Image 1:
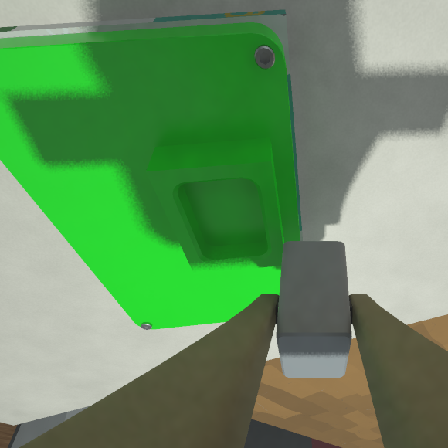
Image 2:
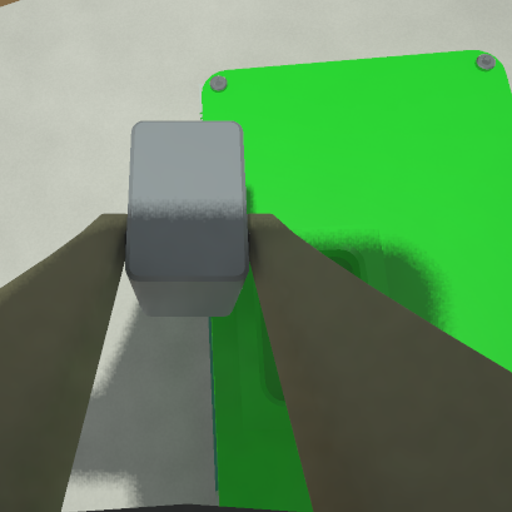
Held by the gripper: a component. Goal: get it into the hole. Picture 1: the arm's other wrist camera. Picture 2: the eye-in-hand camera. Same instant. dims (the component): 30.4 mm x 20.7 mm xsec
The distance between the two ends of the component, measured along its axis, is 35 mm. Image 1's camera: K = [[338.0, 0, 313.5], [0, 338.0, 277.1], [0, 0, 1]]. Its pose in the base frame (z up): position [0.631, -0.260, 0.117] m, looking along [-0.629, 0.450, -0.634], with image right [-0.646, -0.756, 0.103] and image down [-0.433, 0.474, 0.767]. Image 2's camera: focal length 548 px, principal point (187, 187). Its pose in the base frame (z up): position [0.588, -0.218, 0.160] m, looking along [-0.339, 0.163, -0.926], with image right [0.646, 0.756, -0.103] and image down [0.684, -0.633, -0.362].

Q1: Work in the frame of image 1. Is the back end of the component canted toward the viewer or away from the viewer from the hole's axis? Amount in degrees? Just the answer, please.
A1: 2 degrees away
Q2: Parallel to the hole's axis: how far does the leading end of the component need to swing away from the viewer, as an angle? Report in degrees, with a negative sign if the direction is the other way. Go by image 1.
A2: 2
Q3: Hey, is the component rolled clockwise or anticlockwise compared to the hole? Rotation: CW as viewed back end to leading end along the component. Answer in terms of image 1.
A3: Clockwise
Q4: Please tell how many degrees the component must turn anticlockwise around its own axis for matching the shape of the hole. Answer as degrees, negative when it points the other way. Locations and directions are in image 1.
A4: 2
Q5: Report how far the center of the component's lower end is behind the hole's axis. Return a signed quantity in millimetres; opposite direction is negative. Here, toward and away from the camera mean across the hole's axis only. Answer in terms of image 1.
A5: 13.1
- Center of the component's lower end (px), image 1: (314, 268)
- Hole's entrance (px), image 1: (227, 225)
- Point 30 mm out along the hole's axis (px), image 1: (220, 296)
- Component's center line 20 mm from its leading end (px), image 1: (314, 315)
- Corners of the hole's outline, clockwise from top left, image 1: (172, 186), (255, 179), (269, 256), (204, 263)
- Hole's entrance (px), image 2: (314, 321)
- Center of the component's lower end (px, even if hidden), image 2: (187, 251)
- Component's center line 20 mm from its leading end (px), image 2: (187, 223)
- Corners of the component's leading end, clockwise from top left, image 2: (148, 194), (226, 194), (230, 313), (144, 313)
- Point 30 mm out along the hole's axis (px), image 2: (332, 299)
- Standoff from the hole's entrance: 9.2 mm
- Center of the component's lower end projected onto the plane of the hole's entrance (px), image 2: (191, 260)
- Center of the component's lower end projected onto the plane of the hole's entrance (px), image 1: (311, 250)
